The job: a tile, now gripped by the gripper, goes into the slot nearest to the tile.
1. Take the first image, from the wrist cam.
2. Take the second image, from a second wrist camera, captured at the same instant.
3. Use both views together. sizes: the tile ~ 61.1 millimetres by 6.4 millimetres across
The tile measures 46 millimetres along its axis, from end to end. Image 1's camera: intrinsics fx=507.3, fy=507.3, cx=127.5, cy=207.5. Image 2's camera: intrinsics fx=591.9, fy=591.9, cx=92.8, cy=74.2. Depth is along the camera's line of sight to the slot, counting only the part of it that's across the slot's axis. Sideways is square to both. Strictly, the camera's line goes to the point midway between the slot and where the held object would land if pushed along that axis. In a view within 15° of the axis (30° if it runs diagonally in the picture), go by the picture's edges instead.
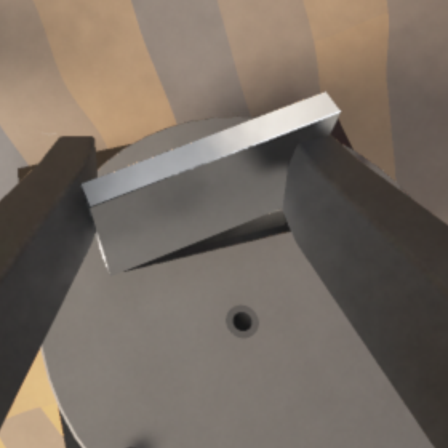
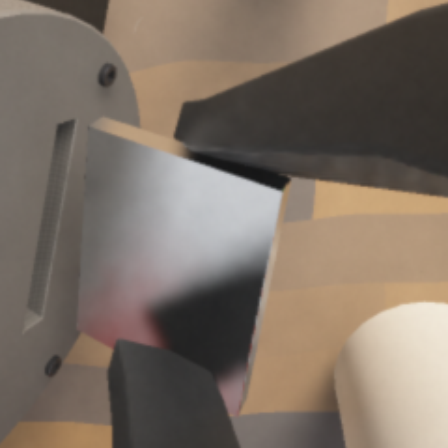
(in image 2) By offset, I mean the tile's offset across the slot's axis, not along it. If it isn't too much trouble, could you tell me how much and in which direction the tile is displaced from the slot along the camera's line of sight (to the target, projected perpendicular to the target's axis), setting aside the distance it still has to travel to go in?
4 mm toward the camera

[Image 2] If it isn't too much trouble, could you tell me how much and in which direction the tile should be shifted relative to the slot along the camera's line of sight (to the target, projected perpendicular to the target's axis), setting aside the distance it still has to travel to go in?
4 mm away from the camera

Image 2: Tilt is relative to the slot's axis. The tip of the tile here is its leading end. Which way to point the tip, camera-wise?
Away from the camera.

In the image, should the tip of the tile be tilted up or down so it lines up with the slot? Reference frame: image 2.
up

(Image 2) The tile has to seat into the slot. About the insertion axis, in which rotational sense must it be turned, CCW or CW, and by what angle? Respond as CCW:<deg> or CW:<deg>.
CW:8

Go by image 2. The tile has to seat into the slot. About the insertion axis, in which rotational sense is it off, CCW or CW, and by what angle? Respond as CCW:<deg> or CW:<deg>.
CCW:8

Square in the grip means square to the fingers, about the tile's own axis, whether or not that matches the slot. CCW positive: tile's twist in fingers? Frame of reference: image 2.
+23°

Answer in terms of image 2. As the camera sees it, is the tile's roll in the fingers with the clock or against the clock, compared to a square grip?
against the clock

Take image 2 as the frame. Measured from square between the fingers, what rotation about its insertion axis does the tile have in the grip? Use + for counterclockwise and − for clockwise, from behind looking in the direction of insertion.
23°

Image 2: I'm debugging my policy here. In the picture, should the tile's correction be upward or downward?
Downward

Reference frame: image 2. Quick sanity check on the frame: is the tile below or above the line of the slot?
Above

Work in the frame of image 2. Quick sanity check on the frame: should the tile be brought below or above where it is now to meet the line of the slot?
Below
